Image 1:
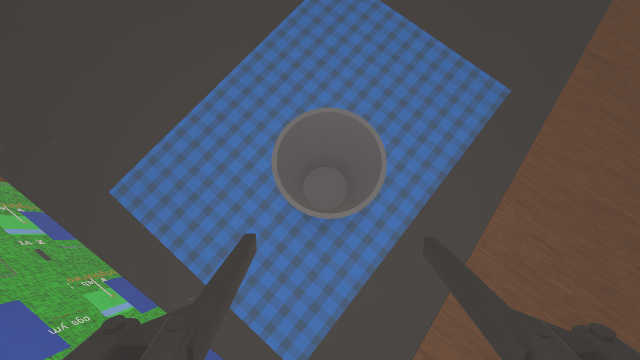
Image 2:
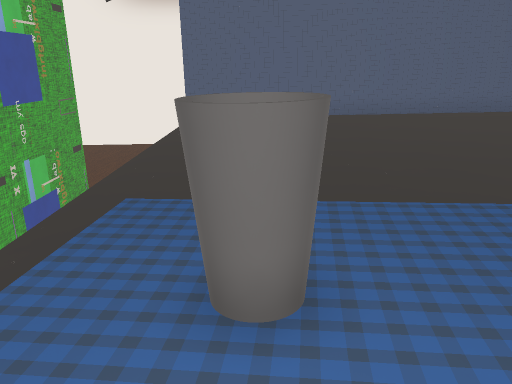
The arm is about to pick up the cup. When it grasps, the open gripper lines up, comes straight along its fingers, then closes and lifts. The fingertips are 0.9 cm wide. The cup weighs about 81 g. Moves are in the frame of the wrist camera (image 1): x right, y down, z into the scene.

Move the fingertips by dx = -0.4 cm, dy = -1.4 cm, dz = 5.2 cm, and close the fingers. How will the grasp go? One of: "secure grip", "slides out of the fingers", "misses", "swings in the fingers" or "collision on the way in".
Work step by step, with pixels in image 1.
Open fingertips: (270, 202) and (386, 204)
Their height above the table: 11.5 cm
Way in: clear.
The fingers overlap it by 0.2 cm from their tips.
They meet a corner or a slope.
That's too steep for friction to hold.
Answer: slides out of the fingers

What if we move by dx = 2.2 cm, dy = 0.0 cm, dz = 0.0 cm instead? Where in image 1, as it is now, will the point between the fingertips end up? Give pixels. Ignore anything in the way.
(387, 244)

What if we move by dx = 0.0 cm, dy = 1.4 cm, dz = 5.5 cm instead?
(333, 245)
